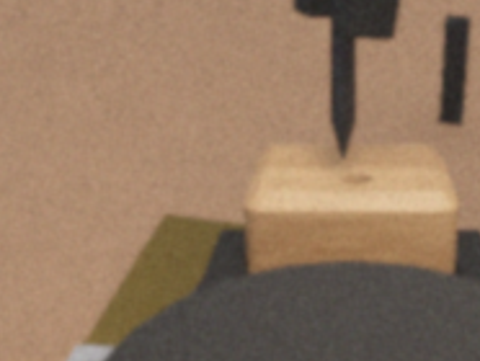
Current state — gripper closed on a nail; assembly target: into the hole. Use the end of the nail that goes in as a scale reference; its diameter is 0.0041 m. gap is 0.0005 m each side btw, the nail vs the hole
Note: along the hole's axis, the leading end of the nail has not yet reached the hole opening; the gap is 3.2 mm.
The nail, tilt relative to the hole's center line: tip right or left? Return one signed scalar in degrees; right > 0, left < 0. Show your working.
Tip at (343, 159)
10 mm back along its center line: (343, 99)
If it were straight, that would be at (343, 100)
The difference has a component of 0.0 px left
At about 6.13 px/mm, that's 0.0 / 6.13 = 0.0 mm
Its tail end leans asin(0.0 / 10) = 0° that way
Final answer: 0
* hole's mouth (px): (357, 178)
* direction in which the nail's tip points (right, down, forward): [0.00, 0.98, 0.22]
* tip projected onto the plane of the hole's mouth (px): (343, 177)
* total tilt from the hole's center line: 8 degrees
